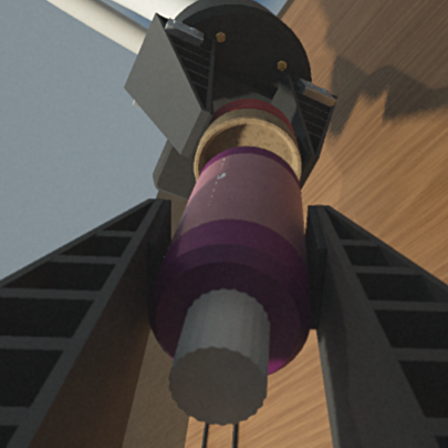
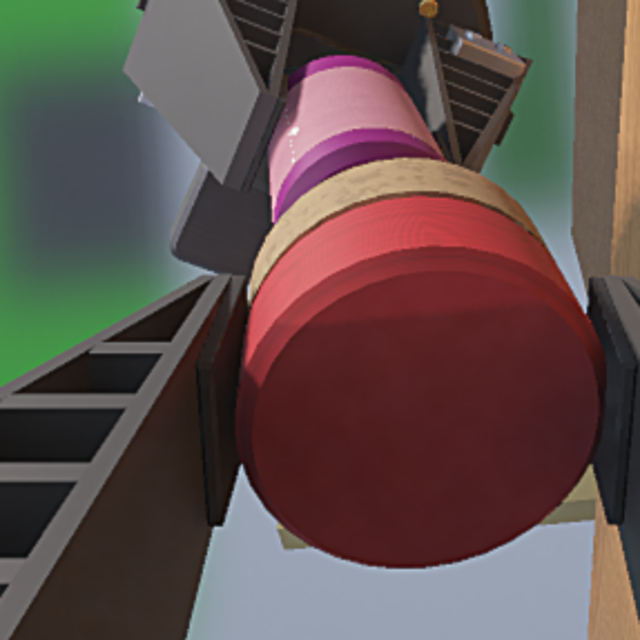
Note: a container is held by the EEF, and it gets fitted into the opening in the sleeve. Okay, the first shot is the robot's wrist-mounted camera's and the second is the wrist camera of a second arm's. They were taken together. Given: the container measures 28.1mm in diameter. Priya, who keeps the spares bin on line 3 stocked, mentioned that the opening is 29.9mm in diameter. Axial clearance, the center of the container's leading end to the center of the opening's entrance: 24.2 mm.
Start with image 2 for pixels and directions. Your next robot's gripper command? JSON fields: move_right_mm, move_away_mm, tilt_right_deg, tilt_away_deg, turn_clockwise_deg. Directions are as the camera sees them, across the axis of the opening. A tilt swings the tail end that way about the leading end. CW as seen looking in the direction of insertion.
{"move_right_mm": 1.9, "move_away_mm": -3.3, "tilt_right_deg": 4, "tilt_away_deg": 2, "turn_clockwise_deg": 0}
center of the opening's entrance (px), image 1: (248, 168)
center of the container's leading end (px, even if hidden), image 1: (249, 192)
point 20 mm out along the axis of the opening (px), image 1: (247, 197)
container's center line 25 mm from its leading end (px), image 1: (240, 243)
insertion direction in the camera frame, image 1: [-0.02, -0.29, 0.96]
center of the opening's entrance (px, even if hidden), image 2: (403, 298)
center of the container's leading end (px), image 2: (376, 237)
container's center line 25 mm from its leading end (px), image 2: (355, 170)
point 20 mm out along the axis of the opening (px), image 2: (388, 226)
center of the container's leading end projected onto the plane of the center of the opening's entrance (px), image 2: (391, 325)
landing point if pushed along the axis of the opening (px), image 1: (249, 157)
